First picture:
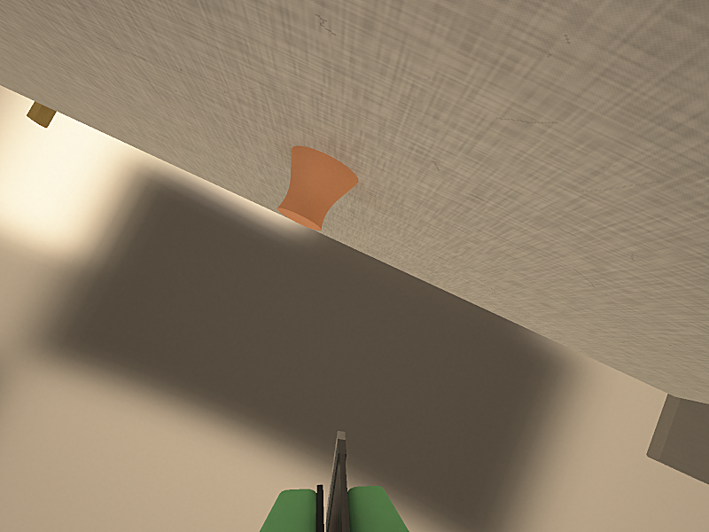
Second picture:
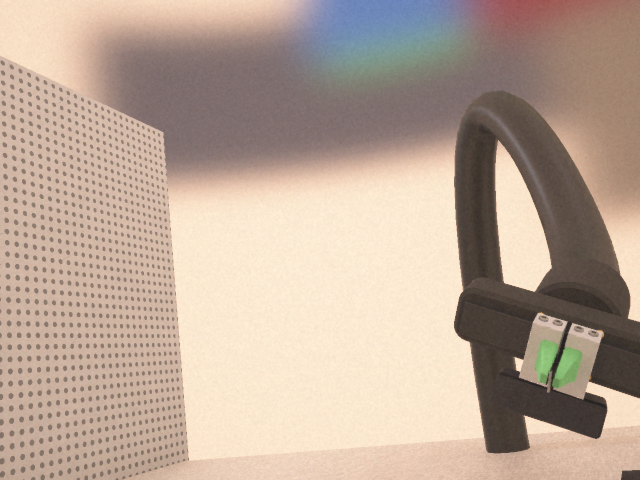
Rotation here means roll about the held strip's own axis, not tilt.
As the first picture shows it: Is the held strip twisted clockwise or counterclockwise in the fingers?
clockwise

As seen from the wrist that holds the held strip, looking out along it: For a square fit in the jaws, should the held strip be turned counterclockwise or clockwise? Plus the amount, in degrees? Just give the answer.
counterclockwise, 10 degrees
